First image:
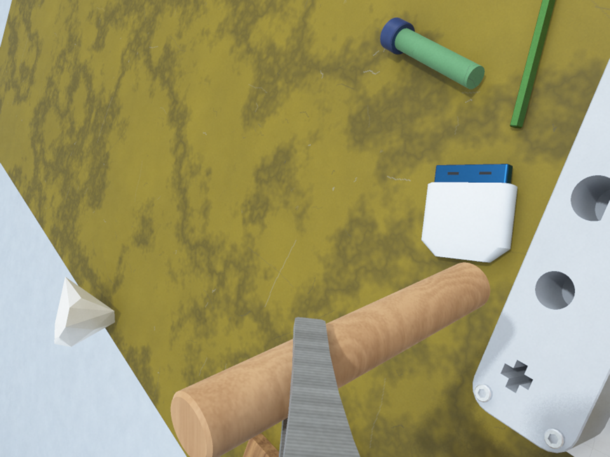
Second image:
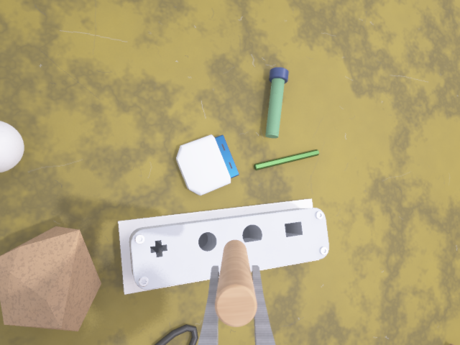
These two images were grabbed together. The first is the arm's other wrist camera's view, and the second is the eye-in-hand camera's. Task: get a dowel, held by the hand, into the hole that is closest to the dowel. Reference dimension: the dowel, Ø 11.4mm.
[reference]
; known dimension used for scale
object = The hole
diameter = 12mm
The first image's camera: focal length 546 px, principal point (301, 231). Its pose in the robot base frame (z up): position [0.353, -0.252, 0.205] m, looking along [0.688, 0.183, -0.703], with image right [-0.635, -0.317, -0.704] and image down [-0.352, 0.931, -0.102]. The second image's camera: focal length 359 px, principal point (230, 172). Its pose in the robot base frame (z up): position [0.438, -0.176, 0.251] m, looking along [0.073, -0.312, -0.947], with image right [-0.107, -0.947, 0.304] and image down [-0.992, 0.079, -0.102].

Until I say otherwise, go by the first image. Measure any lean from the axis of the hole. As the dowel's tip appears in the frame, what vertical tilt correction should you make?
Tip tilted down
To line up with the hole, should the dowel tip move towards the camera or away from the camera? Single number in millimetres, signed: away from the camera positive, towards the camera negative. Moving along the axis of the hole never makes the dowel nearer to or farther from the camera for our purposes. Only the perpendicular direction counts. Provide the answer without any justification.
0.2
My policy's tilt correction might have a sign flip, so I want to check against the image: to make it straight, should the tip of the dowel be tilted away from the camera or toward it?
The tip should be tilted away from the camera.
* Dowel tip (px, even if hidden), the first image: (469, 284)
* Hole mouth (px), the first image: (554, 290)
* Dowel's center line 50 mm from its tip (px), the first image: (319, 361)
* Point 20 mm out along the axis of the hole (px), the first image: (527, 288)
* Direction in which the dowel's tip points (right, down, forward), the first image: [0.74, -0.22, 0.64]
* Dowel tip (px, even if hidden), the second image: (235, 251)
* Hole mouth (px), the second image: (207, 241)
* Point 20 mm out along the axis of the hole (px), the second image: (216, 244)
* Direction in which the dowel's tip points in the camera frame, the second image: [0.01, 0.03, 1.00]
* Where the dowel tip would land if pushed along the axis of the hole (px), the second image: (207, 242)
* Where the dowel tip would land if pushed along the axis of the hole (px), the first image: (555, 290)
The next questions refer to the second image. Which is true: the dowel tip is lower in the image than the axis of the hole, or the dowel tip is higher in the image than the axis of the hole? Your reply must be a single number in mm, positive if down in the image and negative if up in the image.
0.2
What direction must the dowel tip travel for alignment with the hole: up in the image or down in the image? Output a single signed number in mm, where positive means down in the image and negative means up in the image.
-0.2
